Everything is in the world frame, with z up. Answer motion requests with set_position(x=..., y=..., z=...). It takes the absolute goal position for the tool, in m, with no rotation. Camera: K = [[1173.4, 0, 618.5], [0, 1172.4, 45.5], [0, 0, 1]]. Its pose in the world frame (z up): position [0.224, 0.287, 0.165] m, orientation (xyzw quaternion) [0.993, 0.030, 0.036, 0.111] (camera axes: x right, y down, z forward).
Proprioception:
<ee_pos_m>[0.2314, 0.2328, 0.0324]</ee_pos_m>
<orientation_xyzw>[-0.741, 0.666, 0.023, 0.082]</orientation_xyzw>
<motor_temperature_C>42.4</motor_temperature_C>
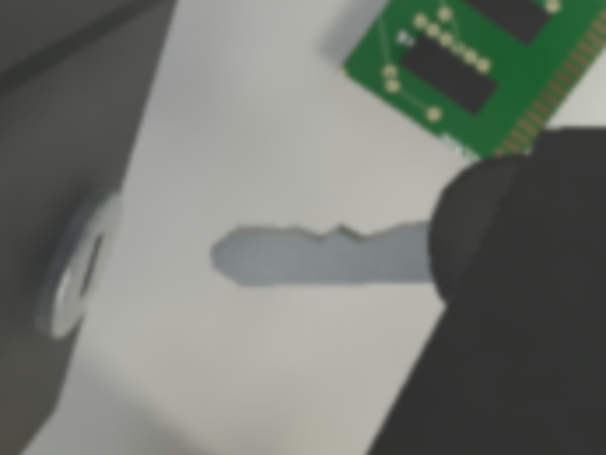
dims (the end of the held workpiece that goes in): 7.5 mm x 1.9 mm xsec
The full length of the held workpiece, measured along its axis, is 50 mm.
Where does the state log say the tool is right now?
[0.2314, 0.2328, 0.0324]
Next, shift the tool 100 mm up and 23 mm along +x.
set_position(x=0.2544, y=0.2328, z=0.1324)
